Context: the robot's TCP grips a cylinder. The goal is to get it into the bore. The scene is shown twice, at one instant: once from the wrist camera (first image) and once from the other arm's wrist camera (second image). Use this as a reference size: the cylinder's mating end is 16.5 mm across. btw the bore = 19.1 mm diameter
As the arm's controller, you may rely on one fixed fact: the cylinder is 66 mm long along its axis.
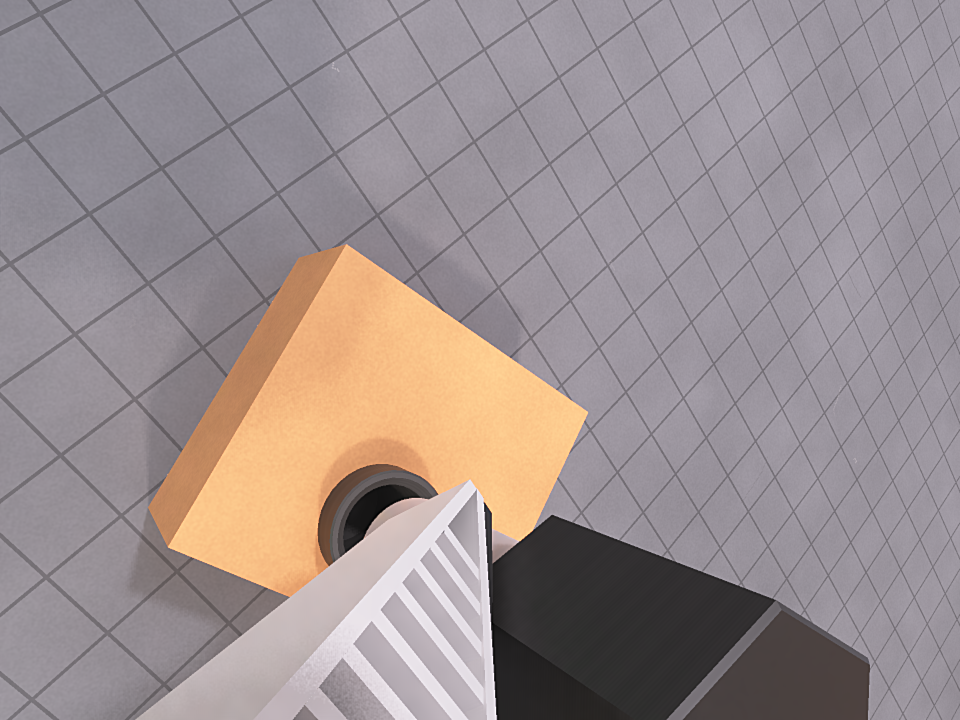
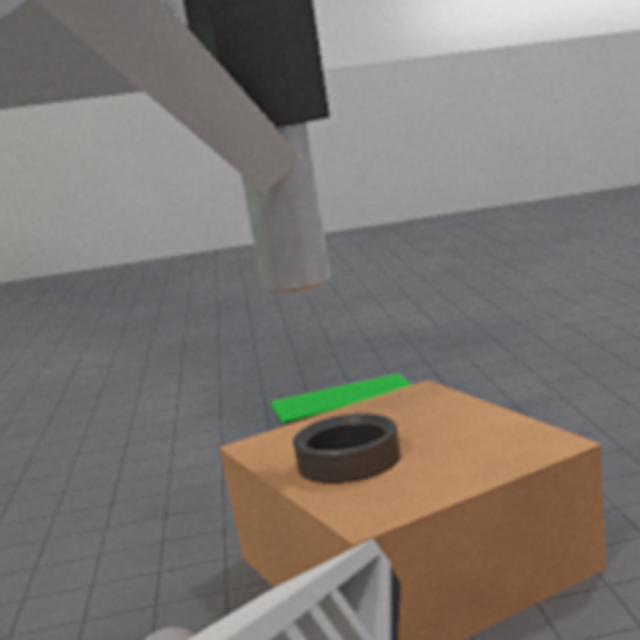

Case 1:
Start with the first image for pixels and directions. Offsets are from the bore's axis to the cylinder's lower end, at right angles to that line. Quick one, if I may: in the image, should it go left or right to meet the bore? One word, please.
right
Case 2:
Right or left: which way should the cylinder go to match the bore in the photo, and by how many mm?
Right, 11.8 mm
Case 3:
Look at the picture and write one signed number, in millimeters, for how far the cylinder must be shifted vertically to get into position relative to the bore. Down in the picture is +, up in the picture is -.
+7.6 mm
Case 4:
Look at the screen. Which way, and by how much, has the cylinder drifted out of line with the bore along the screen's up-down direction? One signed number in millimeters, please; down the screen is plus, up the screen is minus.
-7.6 mm
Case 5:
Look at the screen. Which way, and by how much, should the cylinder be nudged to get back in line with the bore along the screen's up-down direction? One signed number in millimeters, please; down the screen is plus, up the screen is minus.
+7.6 mm
